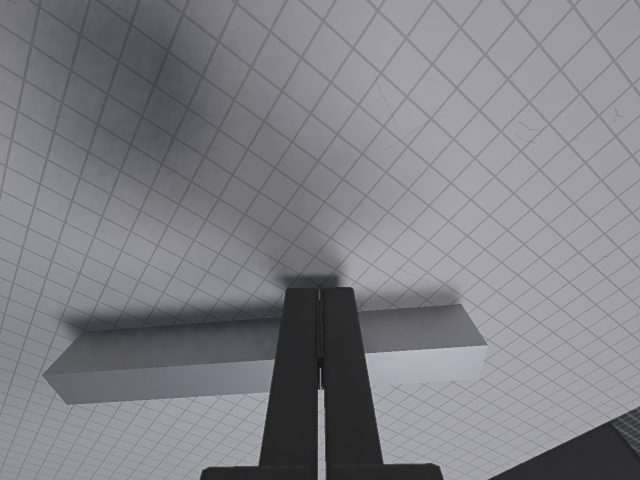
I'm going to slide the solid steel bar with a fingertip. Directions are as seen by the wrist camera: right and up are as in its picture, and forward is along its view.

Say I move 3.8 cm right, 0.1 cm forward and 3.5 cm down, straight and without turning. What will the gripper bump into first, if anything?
The solid steel bar

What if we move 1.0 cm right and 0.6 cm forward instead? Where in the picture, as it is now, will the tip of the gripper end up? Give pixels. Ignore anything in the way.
[342, 296]

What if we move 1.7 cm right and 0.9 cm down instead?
[361, 321]
